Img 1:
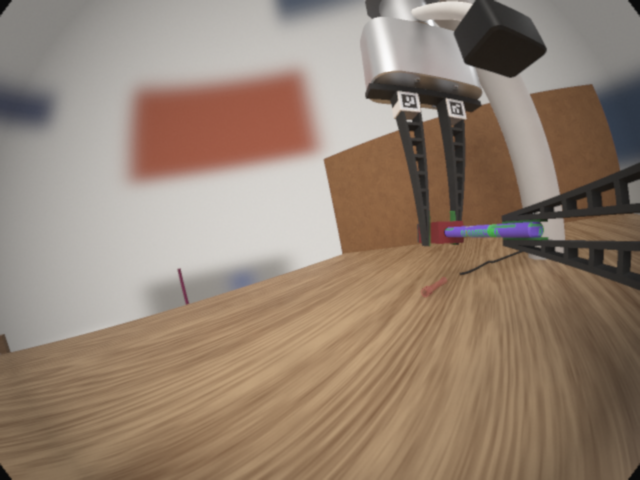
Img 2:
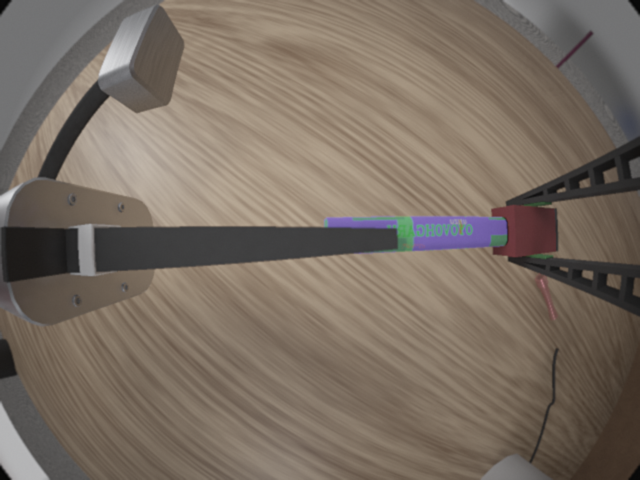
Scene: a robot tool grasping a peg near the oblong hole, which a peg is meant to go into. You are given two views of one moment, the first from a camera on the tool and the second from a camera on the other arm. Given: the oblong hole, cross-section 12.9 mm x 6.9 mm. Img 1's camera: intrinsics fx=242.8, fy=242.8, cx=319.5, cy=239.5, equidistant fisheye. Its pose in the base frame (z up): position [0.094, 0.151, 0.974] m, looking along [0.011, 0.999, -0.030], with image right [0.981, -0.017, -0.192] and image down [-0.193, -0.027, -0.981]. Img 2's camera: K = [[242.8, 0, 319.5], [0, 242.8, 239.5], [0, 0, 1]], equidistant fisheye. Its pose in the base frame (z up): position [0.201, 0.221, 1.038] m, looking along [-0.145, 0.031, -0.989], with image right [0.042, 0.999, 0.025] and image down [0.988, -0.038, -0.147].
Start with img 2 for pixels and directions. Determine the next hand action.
It's lined up and straight, so slide it straight in.
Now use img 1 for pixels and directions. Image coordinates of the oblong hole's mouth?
(451, 232)
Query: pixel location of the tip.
(451, 232)
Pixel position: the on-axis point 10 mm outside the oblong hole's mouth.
(459, 232)
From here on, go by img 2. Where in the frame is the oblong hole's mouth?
(503, 231)
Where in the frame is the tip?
(503, 231)
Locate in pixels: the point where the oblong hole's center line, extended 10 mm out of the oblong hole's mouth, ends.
(487, 231)
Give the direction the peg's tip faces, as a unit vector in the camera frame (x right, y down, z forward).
[1.00, -0.03, 0.05]
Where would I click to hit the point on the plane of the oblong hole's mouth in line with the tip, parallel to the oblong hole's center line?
(503, 231)
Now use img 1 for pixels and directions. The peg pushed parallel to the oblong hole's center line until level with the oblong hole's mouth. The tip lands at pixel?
(451, 232)
